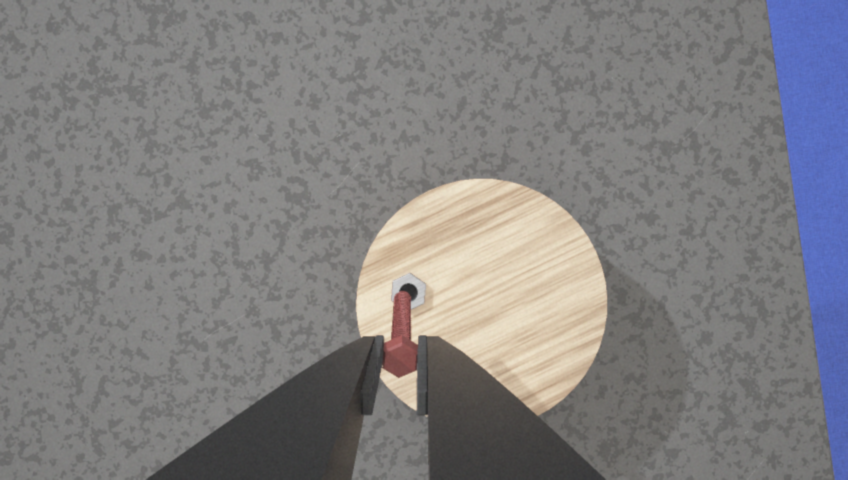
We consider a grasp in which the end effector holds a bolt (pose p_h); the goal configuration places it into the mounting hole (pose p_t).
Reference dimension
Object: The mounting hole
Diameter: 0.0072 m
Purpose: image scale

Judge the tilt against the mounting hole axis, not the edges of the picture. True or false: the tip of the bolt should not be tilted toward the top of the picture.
True

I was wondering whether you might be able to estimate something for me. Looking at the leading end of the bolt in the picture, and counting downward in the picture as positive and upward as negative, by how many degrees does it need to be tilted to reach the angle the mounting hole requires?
+16.4°

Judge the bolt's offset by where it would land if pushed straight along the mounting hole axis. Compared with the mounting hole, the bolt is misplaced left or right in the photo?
Left
